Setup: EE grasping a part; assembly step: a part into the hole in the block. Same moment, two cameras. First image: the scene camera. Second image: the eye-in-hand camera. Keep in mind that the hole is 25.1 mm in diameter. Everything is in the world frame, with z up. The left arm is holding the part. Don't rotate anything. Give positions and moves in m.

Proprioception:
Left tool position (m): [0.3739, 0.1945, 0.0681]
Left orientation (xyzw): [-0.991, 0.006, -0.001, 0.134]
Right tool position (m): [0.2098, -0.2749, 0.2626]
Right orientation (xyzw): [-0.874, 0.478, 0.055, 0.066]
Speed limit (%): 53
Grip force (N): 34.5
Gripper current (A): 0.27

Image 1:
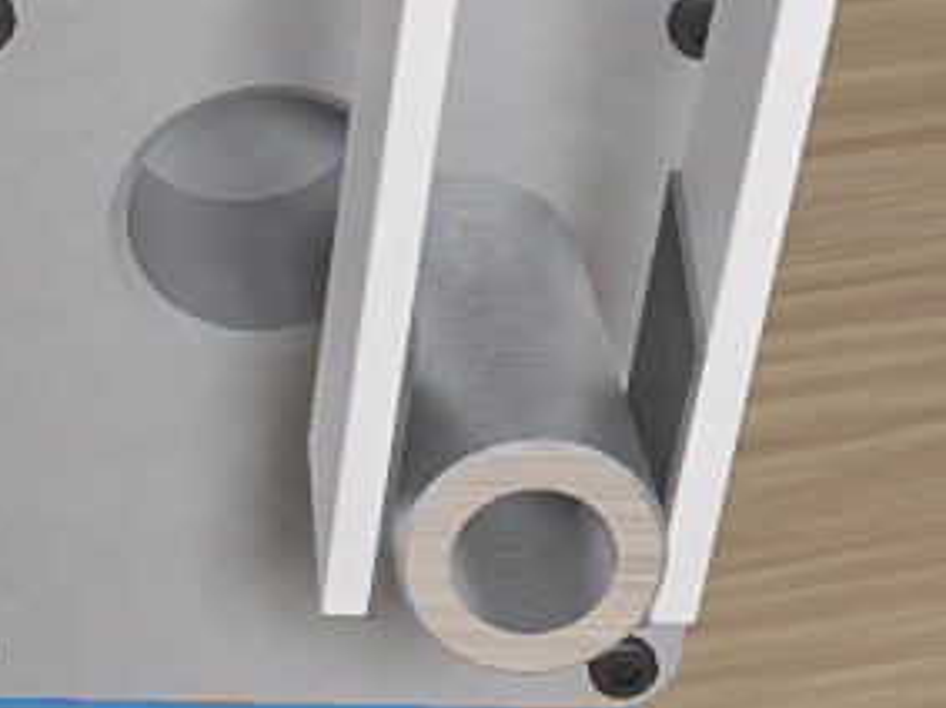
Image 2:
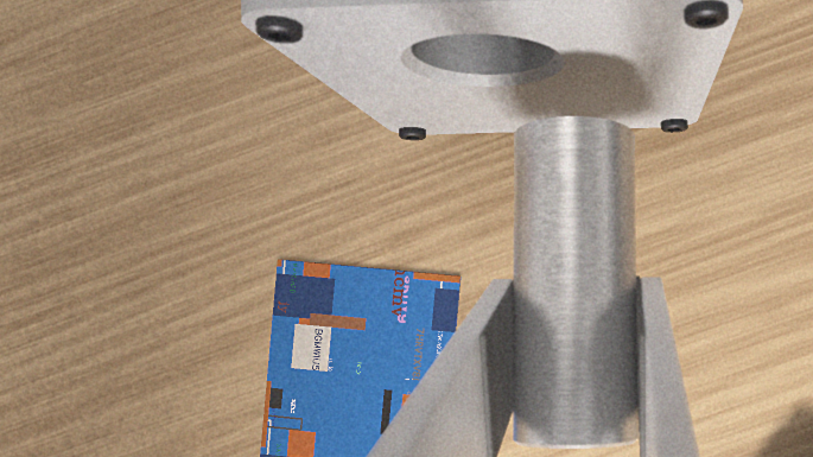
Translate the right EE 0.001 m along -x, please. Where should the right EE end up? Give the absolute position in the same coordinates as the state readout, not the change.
[0.2088, -0.2749, 0.2626]
